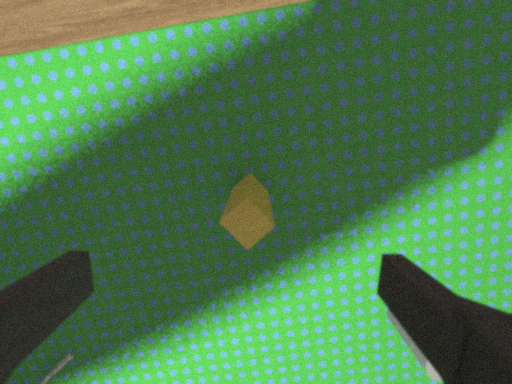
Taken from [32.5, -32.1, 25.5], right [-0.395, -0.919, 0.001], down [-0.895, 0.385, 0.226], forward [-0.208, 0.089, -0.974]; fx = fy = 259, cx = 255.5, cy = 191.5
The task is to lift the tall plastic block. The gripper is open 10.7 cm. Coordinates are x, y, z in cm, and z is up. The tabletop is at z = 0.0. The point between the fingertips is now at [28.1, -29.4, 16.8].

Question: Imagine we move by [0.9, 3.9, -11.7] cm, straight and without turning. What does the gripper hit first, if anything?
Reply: The tall plastic block

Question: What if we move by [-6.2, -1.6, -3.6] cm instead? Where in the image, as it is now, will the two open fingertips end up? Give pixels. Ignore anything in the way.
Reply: [216, 320] and [409, 322]

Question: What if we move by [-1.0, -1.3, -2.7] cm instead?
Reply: [160, 250] and [385, 252]
